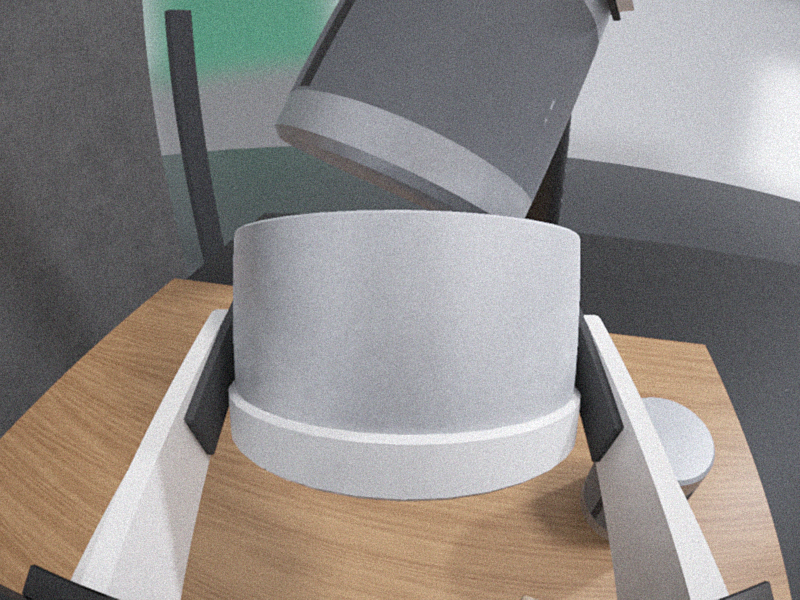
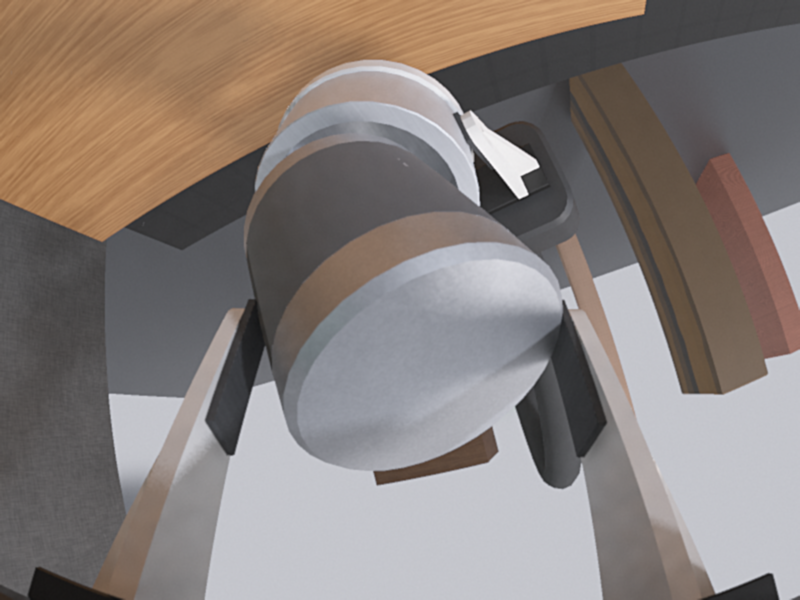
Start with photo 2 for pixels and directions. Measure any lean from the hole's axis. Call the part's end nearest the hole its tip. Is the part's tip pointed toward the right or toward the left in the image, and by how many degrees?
Toward the left, 22°

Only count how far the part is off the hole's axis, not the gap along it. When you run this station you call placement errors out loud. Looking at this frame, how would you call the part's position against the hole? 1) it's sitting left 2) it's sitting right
1

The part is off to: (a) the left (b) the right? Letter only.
a

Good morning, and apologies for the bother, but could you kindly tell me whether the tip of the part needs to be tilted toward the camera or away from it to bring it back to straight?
Toward
